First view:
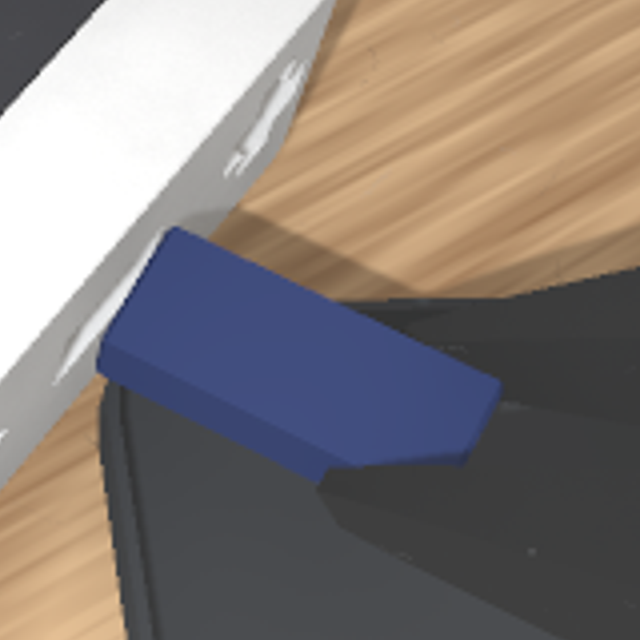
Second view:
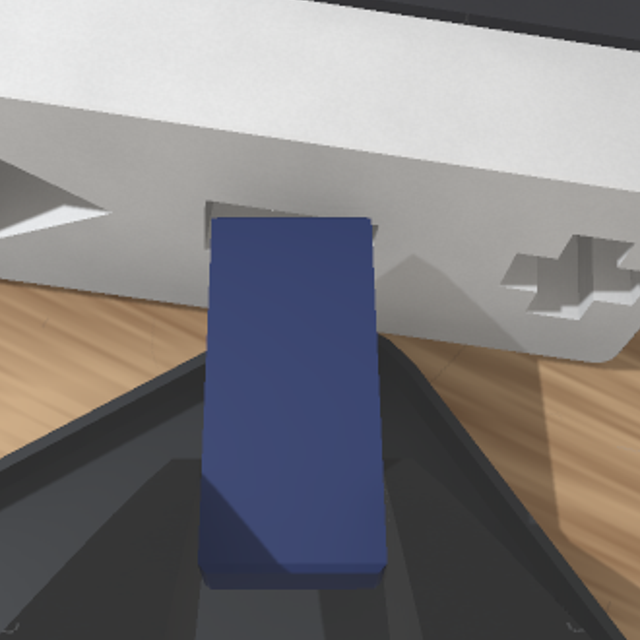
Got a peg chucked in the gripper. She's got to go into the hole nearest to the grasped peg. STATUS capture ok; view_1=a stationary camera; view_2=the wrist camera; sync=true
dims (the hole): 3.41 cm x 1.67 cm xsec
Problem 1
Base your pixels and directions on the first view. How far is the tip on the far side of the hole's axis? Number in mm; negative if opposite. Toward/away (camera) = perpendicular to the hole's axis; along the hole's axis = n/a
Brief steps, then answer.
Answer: The first view: tip at [130, 296], hole at [107, 307]
The second view: tip at [291, 233], hole at [288, 238]
Let g be the gap along the axis, d the offset away from the first view's camera, and s the offset downward in the first view
s ≈ -4.1 mm
In the first view it looks 2.6 mm out along the axis: 0.98 g + 0.18 d = 2.6
In the second view it looks 0.4 mm across the axis (right is positive): 0.56 d - 0.83 s = 0.4
Solving: g = 3.6 mm, d = -5.4 mm
Final answer: -5.4
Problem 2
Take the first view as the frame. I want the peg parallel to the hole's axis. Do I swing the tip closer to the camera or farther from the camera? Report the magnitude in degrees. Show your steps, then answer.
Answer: If it were straight, the peg would be seen about 80° from end-on
It's seen about 83° from end-on
Its back end leans 83 - 80 = 3° farther from the camera, so its tip points closer to the camera
Final answer: 3 degrees farther
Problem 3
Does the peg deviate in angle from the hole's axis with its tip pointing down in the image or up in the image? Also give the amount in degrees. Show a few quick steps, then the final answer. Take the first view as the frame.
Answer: Tip at [130, 296]
50 mm back along its center line: [371, 414]
If it were straight, that would be at [357, 435]
The difference has a component of 25.8 px up in the image
At about 5.35 px/mm, that's 25.8 / 5.35 = 4.8 mm
Its back end leans asin(4.8 / 50) = 6° that way, so its tip points down in the image
Final answer: 6 degrees down
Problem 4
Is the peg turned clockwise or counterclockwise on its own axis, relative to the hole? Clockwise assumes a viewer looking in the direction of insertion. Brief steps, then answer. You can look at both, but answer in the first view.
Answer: Across its tip, its midline runs from [98, 350] to [162, 243]
Matched to the hole, that would run from [99, 346] to [161, 247]
So it's rolled about 5° counterclockwise
Final answer: counterclockwise
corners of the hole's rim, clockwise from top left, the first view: [162, 227], [146, 275], [53, 387], [67, 340]
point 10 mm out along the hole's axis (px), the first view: [151, 334]
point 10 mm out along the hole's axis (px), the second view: [283, 279]
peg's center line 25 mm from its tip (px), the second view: [291, 346]
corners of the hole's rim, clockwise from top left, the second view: [205, 200], [379, 225], [365, 273], [204, 250]
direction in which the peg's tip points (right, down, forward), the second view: [0.00, -0.91, 0.40]
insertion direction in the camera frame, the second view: [0.11, -0.91, 0.40]
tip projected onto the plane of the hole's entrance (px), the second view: [293, 218]
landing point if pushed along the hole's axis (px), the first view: [114, 286]
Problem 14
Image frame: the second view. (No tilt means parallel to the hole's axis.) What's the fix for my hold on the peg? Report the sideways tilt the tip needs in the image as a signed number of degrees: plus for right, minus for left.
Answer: 6°
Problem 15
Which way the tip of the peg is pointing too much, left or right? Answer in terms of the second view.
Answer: It points too much to the left.
